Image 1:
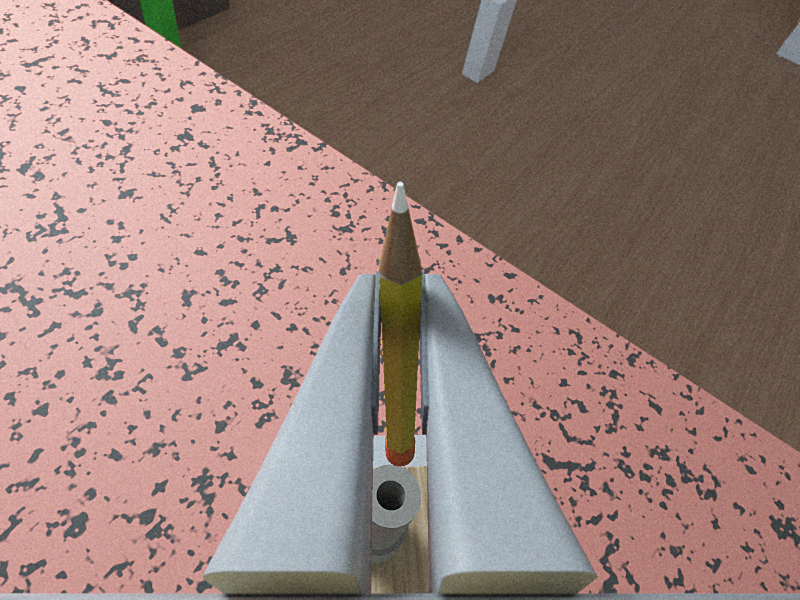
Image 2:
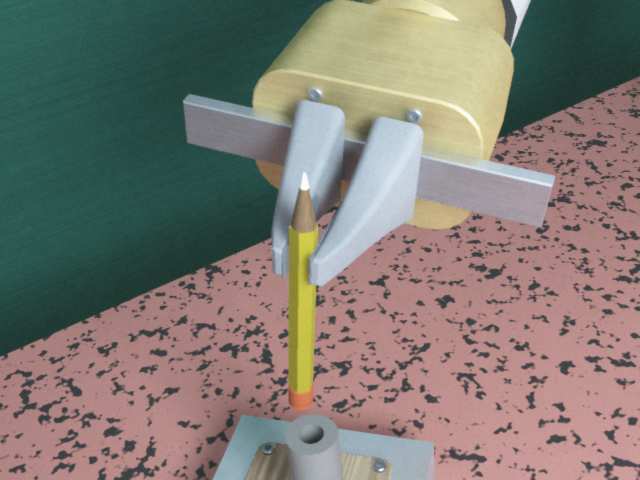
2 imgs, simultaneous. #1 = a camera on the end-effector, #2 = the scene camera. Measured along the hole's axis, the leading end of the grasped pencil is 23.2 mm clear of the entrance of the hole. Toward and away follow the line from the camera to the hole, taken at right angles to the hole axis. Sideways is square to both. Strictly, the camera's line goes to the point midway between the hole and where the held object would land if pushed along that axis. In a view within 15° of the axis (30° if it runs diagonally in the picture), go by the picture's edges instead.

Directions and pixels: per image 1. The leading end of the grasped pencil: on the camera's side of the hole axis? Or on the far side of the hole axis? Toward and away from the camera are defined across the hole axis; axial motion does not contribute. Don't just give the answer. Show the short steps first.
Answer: Image 1: lower end at (400, 453), hole at (391, 495)
Image 2: lower end at (300, 401), hole at (311, 434)
Let g be the gap along the axis, d the offset away from image 1's camera, and s the offset to the right in image 1
s ≈ -3.0 mm
In image 1 it looks 11.4 mm out along the axis: 0.29 g + 0.96 d + 0.03 s = 11.4
In image 2 it looks 11.5 mm out along the axis: 0.67 g - 0.46 d + 0.58 s = 11.5
Solving: g = 23.2 mm, d = 5.0 mm
Answer: far side
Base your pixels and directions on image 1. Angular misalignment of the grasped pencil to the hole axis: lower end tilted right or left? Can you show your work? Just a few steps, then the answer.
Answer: Lower end at (400, 453)
50 mm back along its center line: (400, 363)
If it were straight, that would be at (434, 378)
The difference has a component of 37.2 px left
At about 4.54 px/mm, that's 37.2 / 4.54 = 8.2 mm
Its back end leans asin(8.2 / 50) = 9° that way, so its lower end points right
Answer: right
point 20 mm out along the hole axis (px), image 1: (400, 476)
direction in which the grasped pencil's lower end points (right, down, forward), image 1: [0.00, 0.62, 0.78]
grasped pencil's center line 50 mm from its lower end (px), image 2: (302, 302)
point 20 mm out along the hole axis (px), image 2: (305, 396)
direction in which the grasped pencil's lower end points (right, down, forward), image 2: [-0.03, 0.75, 0.66]
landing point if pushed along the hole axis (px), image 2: (307, 446)
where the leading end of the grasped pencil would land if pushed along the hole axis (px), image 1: (389, 476)
